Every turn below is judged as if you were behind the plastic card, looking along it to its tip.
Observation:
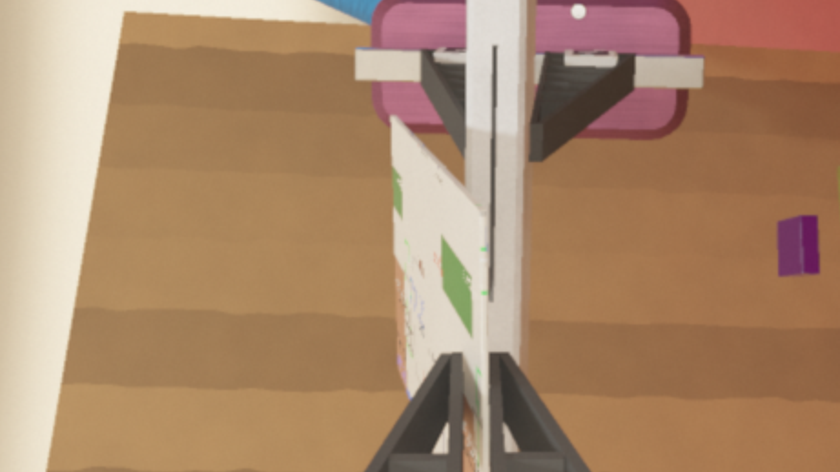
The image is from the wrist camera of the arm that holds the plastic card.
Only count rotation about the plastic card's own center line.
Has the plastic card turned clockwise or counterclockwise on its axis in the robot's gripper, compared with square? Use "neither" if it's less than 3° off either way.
neither
